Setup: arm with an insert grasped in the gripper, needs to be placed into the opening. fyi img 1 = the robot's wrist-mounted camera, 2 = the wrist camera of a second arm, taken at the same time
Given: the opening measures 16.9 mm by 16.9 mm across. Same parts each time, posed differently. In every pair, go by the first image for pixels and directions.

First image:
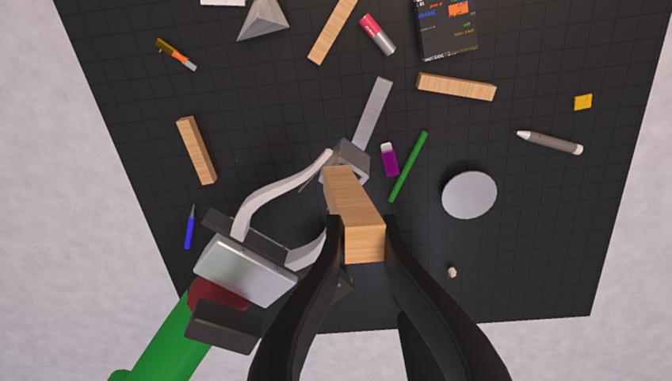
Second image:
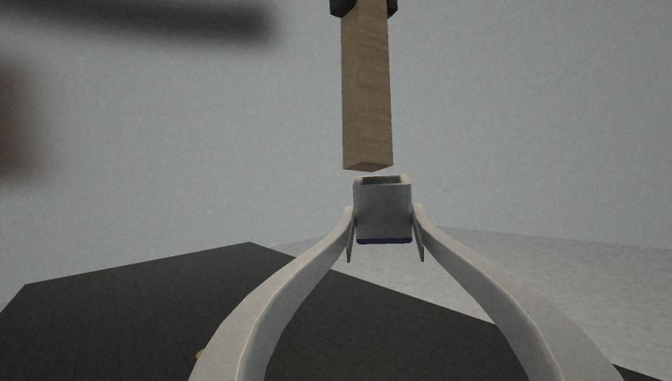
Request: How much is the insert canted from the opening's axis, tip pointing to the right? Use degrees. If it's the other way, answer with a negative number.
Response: -10.8
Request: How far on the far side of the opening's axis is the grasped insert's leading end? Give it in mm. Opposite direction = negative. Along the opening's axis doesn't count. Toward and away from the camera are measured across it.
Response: -3.5
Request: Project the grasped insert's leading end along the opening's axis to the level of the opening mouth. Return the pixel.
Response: (336, 173)
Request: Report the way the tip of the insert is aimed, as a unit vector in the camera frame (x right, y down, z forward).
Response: [-0.13, -0.33, 0.94]
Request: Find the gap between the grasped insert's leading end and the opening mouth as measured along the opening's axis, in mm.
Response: 5.9

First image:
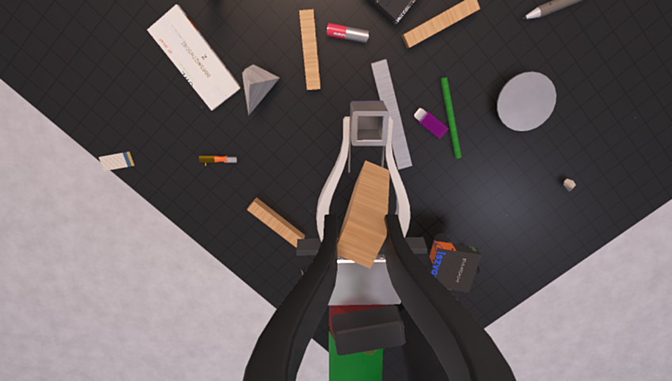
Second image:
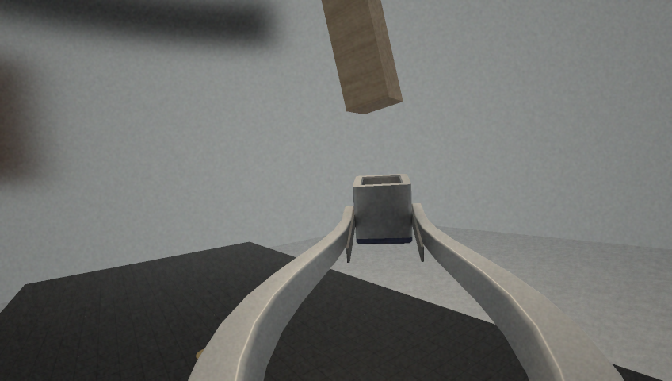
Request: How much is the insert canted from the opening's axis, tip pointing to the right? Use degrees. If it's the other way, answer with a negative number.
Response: 6.9
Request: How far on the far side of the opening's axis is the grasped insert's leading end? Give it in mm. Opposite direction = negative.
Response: 19.3
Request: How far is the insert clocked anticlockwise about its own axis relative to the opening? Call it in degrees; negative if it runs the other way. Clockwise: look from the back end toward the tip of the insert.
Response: -20.1
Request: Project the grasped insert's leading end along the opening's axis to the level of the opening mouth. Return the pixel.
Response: (367, 156)
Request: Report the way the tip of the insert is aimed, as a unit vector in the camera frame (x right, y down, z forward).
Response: [0.15, -0.33, 0.93]
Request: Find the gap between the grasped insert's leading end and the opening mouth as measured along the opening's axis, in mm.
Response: 31.9

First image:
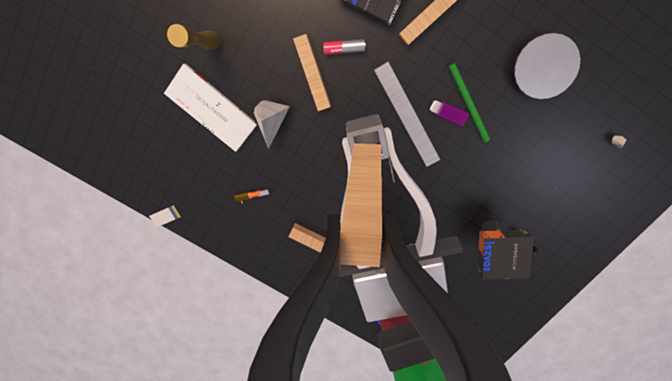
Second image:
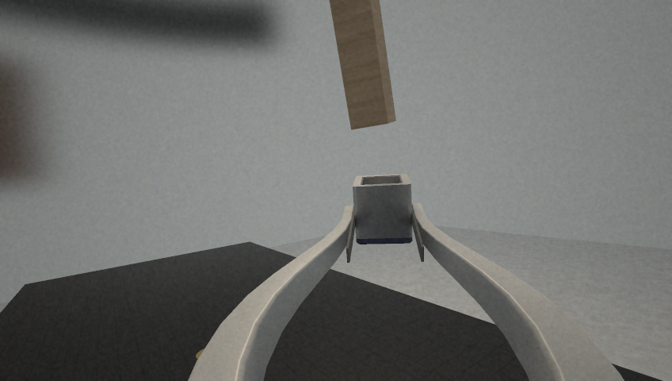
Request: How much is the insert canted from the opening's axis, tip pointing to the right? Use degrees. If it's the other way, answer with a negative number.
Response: 6.0
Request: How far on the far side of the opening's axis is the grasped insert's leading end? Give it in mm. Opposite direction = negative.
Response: -3.2
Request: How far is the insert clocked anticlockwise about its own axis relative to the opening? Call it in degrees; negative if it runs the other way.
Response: -14.6
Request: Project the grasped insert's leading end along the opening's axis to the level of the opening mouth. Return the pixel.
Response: (364, 142)
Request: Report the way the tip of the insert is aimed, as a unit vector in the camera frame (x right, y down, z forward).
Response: [0.10, -0.50, 0.86]
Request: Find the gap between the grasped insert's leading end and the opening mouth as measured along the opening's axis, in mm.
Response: 24.3
